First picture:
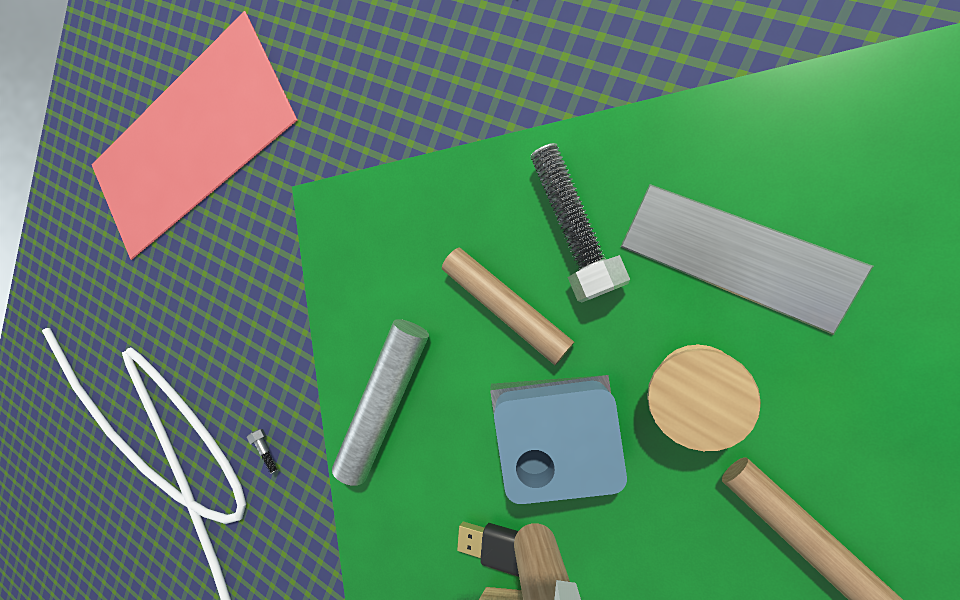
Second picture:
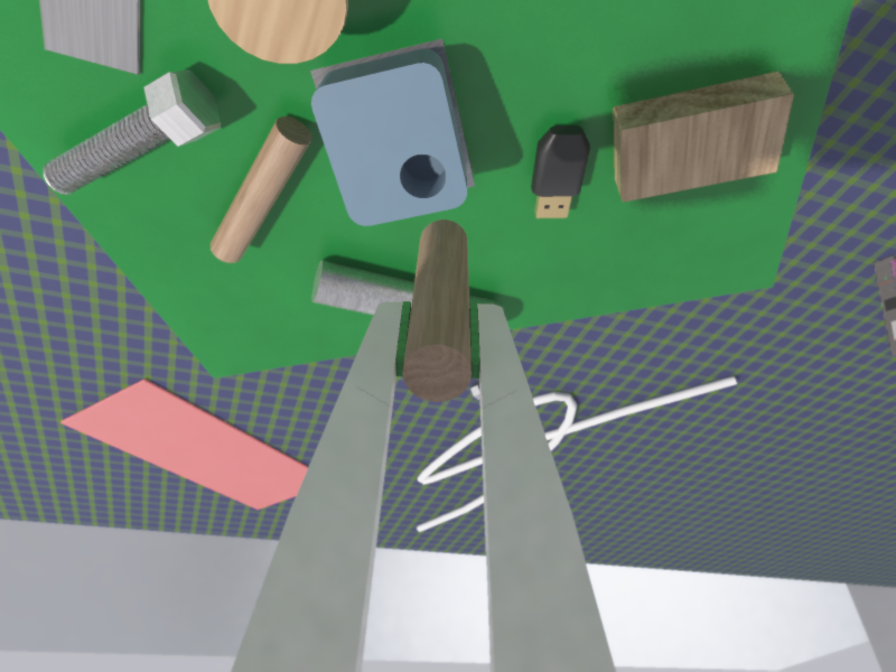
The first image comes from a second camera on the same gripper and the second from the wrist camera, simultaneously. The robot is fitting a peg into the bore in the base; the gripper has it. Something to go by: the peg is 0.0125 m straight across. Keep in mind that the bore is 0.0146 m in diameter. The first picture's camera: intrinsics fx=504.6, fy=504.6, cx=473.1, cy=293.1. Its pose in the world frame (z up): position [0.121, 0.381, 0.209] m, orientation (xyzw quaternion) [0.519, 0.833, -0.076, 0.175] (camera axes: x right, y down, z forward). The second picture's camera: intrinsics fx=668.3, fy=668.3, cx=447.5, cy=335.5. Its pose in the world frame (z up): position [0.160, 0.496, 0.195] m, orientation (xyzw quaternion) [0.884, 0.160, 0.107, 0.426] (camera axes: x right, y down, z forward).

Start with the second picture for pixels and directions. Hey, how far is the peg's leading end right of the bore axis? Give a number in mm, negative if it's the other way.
7.4
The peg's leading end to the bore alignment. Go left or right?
left
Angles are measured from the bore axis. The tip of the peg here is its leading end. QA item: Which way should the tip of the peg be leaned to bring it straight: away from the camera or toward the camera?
The tip should be leaned 5.6° toward the camera.
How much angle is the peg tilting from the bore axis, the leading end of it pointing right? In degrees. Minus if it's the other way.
0.6
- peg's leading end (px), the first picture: [534, 544]
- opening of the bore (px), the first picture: [535, 468]
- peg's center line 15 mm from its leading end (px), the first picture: [542, 573]
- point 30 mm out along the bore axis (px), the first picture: [538, 502]
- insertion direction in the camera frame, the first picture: [0.09, -0.01, 1.00]
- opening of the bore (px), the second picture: [422, 176]
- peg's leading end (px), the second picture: [444, 242]
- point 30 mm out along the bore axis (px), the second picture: [418, 218]
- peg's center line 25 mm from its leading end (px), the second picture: [441, 282]
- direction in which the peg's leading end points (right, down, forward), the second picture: [0.01, -0.50, 0.87]
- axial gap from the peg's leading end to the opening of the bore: 41.9 mm
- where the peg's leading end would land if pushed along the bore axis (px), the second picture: [446, 179]
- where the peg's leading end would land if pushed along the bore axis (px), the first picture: [531, 488]
